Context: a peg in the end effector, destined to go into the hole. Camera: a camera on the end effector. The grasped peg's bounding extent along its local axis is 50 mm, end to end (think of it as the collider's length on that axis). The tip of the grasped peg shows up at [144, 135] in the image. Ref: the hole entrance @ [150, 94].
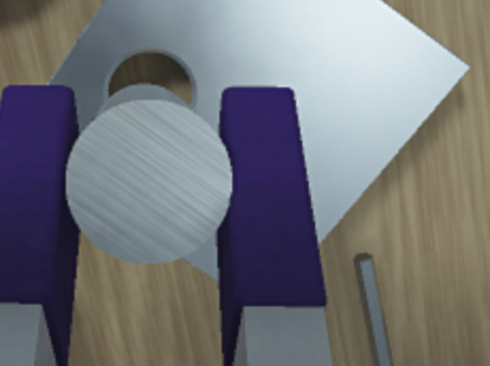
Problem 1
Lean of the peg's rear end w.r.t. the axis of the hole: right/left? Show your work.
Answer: Tip at [144, 135]
50 mm back along its center line: [148, 182]
If it were straight, that would be at [132, 267]
The difference has a component of 16.4 px right
At about 9.02 px/mm, that's 16.4 / 9.02 = 1.8 mm
Its rear end leans asin(1.8 / 50) = 2° that way, so its tip points left
Answer: right

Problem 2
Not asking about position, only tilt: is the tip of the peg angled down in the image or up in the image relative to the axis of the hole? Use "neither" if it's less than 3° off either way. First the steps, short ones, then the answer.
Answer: Tip at [144, 135]
50 mm back along its center line: [148, 182]
If it were straight, that would be at [132, 267]
The difference has a component of 81.6 px up in the image
At about 8.32 px/mm, that's 81.6 / 8.32 = 9.8 mm
Its rear end leans asin(9.8 / 50) = 11° that way, so its tip points down in the image
Answer: down

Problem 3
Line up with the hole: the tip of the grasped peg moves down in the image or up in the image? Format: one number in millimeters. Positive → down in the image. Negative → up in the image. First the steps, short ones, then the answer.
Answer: Tip at [144, 135], hole at [150, 94]
Gap along the axis ≈ 37.9 mm
Pushed straight in, it lands at [148, 86]
Its miss has a component of 8.4 px up in the image
Scale that way ≈ 4.29 px/mm
Offset = 8.4 / 4.29 = 2.0 mm
Answer: 2.0
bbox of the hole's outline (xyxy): [107, 52, 192, 134]
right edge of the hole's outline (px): [192, 94]
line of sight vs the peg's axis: 6°
